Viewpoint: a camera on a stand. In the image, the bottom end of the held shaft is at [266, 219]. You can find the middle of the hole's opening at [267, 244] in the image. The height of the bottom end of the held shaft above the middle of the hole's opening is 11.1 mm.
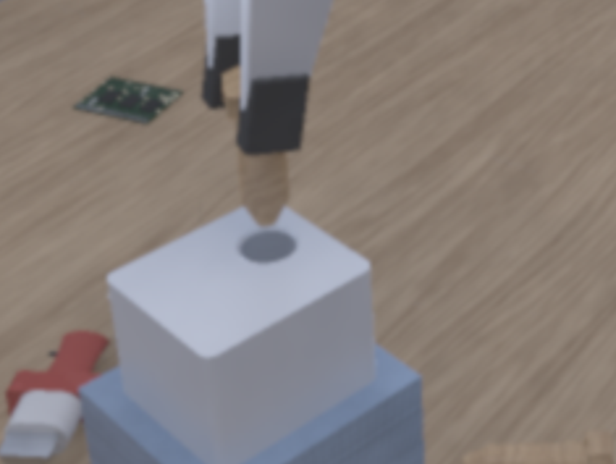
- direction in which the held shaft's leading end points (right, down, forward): [-0.04, 0.86, 0.51]
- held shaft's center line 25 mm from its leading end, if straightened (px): [260, 159]
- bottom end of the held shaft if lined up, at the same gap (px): [265, 218]
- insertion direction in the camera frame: [0.00, 0.90, 0.44]
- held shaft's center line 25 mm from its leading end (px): [262, 162]
